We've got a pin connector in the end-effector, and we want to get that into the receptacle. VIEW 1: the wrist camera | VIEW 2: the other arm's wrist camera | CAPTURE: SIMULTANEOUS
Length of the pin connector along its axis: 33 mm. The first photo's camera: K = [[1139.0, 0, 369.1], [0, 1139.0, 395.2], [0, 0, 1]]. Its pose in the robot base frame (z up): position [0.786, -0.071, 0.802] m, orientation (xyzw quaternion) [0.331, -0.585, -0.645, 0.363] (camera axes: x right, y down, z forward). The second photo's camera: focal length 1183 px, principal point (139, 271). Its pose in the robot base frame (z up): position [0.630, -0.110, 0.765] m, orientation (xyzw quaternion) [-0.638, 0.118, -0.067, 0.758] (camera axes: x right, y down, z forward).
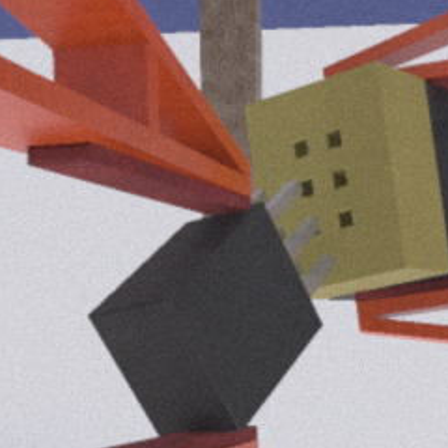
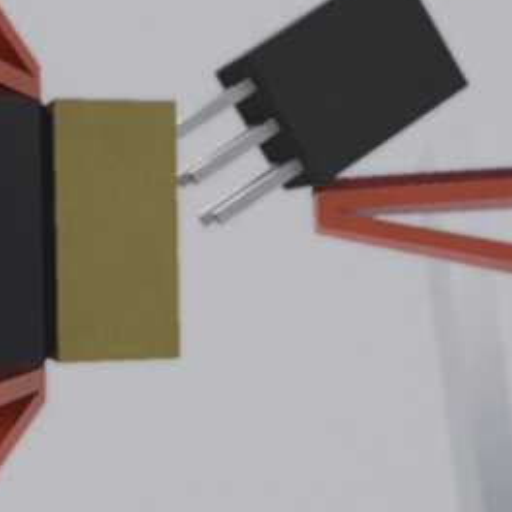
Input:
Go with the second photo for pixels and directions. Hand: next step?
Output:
Tilt the pin connector's rear end 32 degrees down in the image, pivoting on its tip. Shift the pin connector 6 mm down in the image and 2 mm towards the camera. Then slide it straight in.
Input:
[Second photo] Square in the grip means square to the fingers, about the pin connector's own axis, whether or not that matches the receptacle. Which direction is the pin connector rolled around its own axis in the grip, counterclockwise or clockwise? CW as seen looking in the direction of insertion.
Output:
Counterclockwise
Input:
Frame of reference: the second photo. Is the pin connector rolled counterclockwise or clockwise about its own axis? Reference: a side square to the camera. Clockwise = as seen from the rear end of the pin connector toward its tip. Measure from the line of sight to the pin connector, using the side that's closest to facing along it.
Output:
Counterclockwise
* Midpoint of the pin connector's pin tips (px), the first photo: (296, 228)
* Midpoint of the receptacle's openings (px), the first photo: (322, 183)
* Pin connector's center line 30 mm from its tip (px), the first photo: (176, 361)
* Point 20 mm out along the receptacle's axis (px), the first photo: (222, 164)
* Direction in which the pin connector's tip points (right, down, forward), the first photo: [0.37, -0.57, 0.74]
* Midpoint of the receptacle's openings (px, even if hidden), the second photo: (150, 232)
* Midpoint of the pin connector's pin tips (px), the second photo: (185, 180)
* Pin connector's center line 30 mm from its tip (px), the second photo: (394, 42)
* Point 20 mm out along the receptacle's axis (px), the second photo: (323, 230)
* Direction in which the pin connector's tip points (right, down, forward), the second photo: [-0.81, 0.55, -0.22]
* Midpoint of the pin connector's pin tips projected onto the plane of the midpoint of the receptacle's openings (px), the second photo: (145, 180)
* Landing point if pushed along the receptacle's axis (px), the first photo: (316, 230)
